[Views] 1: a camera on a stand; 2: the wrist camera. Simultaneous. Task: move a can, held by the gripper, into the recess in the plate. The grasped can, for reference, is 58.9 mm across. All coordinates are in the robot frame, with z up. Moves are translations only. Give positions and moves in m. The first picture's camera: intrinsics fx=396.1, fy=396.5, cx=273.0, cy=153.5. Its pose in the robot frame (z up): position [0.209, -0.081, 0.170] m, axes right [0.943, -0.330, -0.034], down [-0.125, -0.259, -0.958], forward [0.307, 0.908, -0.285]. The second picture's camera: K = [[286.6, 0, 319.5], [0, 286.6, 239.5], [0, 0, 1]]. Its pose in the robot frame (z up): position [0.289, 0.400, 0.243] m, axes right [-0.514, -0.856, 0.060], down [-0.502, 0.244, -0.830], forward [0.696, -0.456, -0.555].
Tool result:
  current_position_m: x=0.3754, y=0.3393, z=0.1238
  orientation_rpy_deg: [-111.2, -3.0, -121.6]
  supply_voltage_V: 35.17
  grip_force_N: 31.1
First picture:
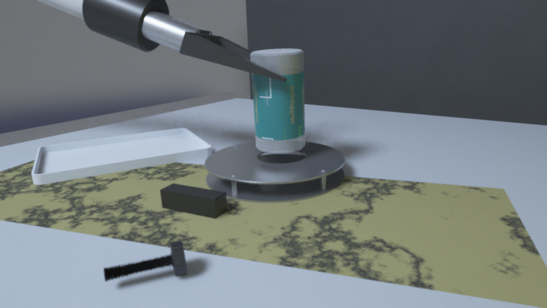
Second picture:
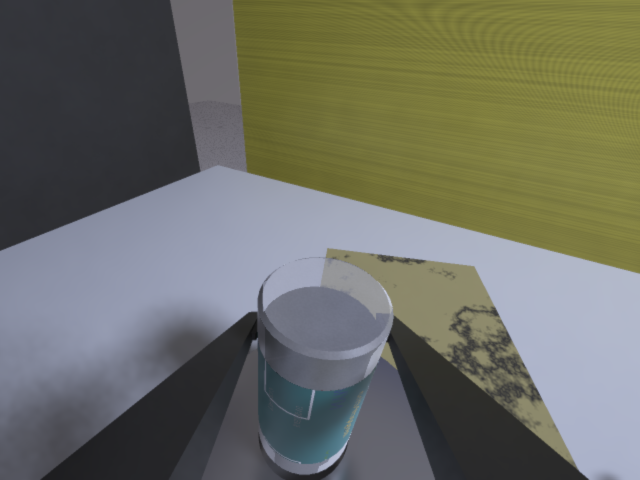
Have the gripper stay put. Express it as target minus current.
x=0.0000, y=0.0000, z=0.0000
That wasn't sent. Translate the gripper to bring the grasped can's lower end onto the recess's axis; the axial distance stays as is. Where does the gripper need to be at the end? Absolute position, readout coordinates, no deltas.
x=0.3760, y=0.3389, z=0.1238
